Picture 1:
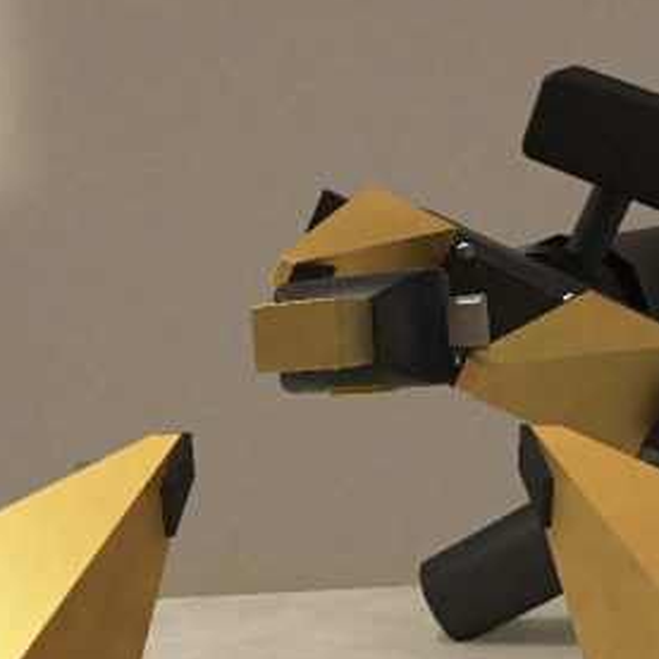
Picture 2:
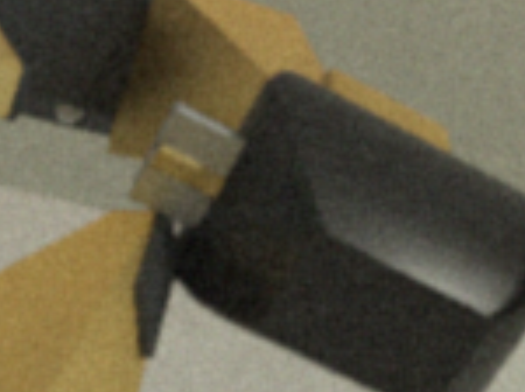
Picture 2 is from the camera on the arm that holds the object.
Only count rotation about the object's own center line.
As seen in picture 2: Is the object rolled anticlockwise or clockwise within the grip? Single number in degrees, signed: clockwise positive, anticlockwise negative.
31
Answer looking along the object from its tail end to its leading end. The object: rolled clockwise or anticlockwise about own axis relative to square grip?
clockwise
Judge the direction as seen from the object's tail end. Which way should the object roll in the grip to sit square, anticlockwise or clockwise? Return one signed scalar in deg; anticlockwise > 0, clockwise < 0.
31
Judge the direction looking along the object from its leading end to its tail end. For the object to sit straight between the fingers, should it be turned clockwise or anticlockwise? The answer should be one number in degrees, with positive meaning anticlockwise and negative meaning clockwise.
-31
